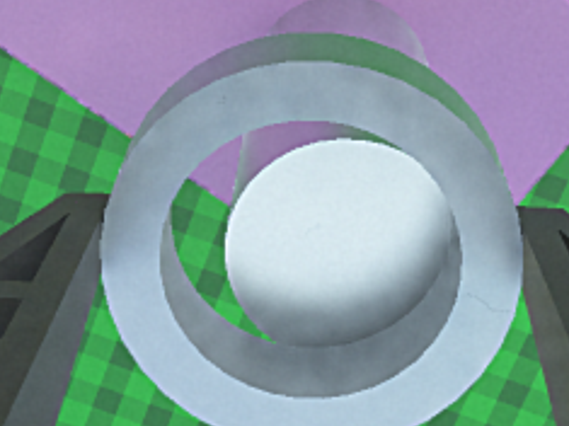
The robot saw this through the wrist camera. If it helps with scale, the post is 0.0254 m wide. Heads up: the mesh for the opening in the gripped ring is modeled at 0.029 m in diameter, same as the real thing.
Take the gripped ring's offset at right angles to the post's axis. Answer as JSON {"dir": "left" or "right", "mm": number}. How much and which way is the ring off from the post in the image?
{"dir": "left", "mm": 3.7}
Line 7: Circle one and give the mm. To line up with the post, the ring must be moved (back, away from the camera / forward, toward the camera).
Back, away from the camera, 4.3 mm
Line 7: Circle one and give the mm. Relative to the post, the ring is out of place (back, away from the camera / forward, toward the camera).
Forward, toward the camera, 4.3 mm
